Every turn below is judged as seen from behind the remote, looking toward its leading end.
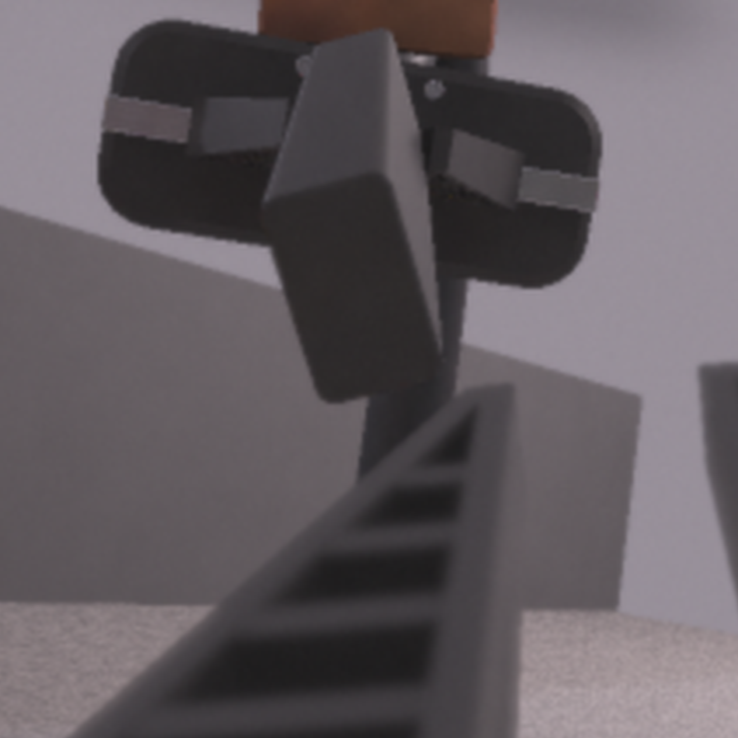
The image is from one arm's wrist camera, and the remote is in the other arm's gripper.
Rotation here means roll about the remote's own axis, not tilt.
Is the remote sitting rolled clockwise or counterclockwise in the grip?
clockwise

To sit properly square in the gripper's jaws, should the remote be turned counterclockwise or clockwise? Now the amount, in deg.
25° counterclockwise
